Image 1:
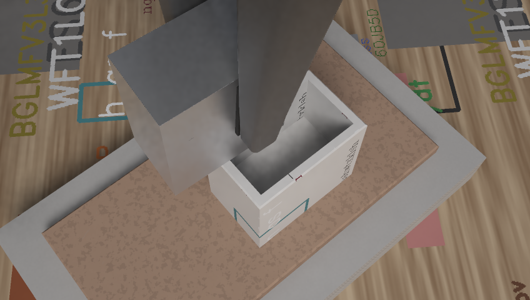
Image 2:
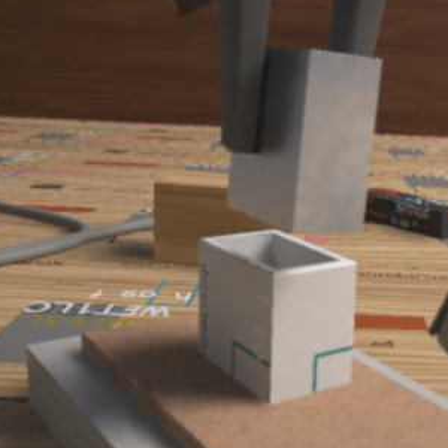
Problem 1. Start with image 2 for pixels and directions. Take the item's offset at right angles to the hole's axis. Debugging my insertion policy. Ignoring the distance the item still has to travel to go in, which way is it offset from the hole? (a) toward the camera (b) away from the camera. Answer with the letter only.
a

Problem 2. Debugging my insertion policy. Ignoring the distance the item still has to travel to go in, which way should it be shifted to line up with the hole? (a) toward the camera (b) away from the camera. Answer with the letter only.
b

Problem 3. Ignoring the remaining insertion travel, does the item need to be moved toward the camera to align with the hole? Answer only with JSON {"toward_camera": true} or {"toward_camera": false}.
{"toward_camera": false}

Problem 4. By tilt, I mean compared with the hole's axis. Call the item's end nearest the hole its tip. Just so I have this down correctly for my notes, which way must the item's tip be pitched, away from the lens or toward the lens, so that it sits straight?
Away

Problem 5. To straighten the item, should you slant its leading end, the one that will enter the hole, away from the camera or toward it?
away

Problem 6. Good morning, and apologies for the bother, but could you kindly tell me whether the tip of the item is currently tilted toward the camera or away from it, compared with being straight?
Toward

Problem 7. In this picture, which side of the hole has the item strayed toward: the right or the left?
It has strayed toward the right.

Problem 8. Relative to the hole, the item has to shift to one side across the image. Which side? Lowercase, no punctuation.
left

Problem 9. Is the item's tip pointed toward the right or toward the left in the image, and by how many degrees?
Toward the left, 4°

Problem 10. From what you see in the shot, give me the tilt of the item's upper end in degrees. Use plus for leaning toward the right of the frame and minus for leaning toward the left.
4°

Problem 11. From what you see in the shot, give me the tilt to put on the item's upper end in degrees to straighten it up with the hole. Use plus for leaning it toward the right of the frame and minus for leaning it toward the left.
-4°
